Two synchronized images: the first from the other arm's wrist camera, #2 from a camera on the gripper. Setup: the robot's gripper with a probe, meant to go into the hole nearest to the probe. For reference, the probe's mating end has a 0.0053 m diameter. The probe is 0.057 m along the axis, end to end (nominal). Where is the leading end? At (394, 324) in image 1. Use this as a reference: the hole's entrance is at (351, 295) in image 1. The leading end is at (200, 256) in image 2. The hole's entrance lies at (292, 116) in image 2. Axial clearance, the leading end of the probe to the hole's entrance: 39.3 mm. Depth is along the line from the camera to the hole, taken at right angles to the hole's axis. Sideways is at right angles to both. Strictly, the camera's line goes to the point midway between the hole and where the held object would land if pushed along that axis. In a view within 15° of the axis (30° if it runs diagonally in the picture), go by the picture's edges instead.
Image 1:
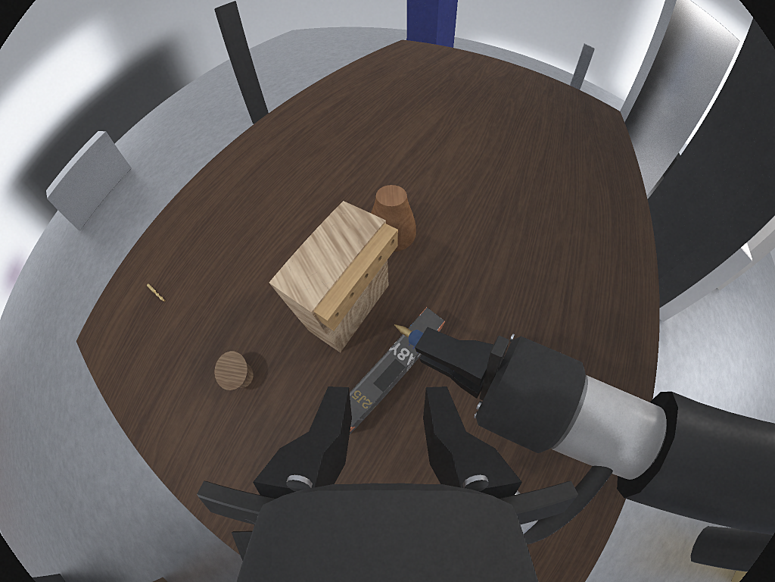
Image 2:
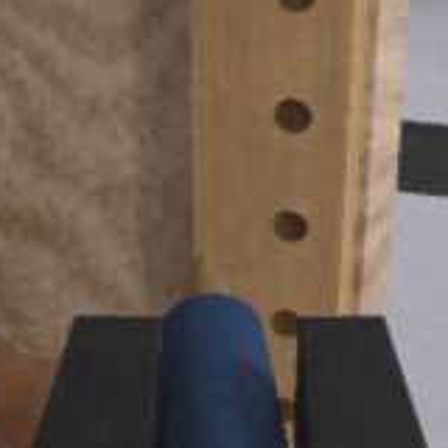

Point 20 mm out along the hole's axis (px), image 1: (373, 308)
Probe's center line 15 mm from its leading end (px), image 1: (410, 334)
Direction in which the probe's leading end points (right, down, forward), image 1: [-0.71, -0.39, 0.58]
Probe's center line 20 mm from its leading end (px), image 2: (212, 349)
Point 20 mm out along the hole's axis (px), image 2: (259, 185)
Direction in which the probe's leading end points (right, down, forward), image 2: [-0.08, -0.21, 0.98]
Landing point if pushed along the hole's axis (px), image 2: (277, 105)
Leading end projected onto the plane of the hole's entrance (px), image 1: (350, 298)

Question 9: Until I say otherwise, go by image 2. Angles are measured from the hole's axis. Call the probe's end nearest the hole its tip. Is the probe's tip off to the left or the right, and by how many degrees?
The left, 16°

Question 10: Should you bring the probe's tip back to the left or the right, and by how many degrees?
The right, 16°

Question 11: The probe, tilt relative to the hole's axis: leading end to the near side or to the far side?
Far side

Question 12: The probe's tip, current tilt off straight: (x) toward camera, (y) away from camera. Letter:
y

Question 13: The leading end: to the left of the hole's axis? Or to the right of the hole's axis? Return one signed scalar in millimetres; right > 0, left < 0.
-2.7
